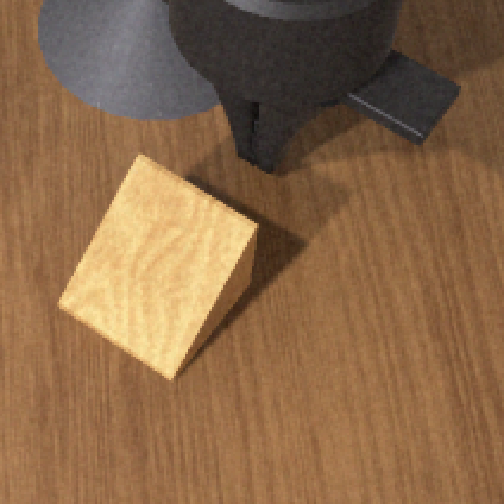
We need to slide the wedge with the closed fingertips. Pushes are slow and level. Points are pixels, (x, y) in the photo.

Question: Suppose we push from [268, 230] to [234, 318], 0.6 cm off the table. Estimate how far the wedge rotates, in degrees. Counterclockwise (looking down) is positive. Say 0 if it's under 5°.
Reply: -45
